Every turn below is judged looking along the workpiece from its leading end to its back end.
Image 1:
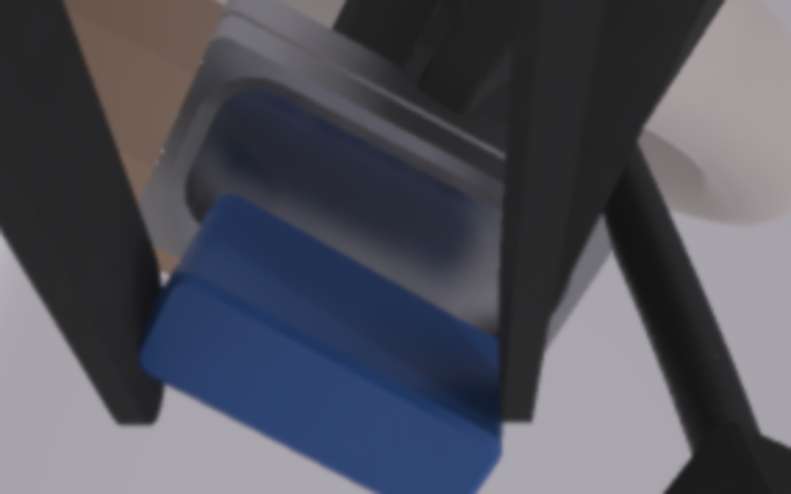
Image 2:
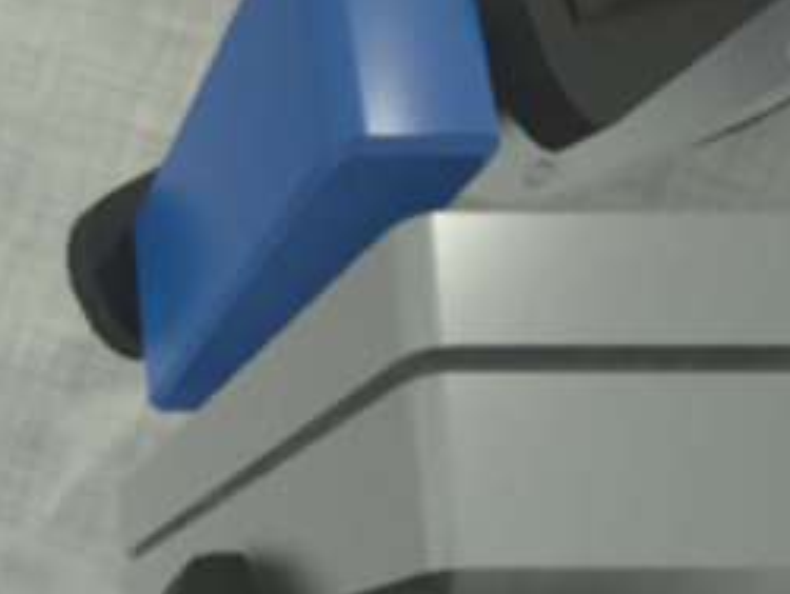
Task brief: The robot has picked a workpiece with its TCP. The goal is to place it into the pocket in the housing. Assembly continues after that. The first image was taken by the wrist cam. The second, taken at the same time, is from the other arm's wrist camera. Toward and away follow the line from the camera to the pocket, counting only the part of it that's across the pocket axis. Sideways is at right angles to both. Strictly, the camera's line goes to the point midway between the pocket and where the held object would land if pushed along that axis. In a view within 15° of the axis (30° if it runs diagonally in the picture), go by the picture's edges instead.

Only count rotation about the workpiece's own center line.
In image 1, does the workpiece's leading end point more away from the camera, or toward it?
away

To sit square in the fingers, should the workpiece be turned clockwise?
yes

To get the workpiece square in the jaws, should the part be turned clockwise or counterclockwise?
clockwise
